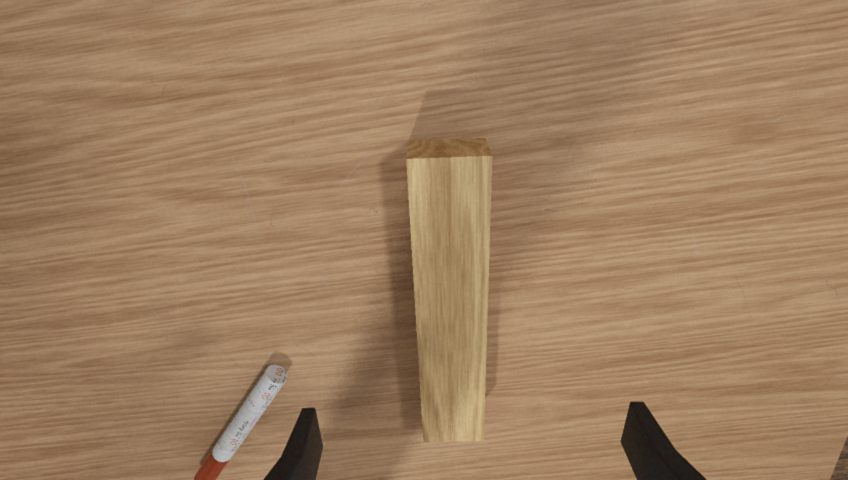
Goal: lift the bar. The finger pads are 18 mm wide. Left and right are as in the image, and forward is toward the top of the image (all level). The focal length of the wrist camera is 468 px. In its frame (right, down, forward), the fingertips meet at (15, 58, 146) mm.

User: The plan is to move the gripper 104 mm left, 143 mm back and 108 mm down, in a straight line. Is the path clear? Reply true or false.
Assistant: true

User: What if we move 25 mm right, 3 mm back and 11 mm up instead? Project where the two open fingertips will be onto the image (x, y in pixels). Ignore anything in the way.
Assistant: (399, 465) and (725, 460)

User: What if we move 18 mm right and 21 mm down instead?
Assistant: (383, 379) and (656, 374)

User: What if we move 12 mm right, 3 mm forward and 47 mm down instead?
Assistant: (373, 325) and (612, 319)

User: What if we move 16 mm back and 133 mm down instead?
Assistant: (368, 257) and (533, 253)
